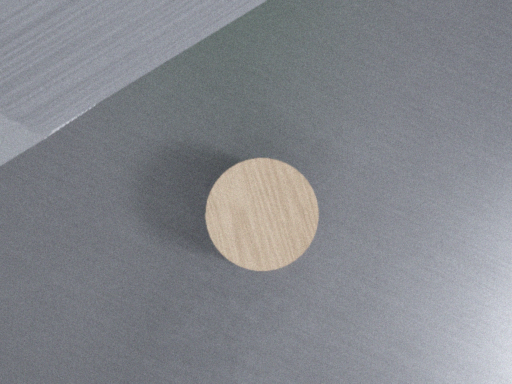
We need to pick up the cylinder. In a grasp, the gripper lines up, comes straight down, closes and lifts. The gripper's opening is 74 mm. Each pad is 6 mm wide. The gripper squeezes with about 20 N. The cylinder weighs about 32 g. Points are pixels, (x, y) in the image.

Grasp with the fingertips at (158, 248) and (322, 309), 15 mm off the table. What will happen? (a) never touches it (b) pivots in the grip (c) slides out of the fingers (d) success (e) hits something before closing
c
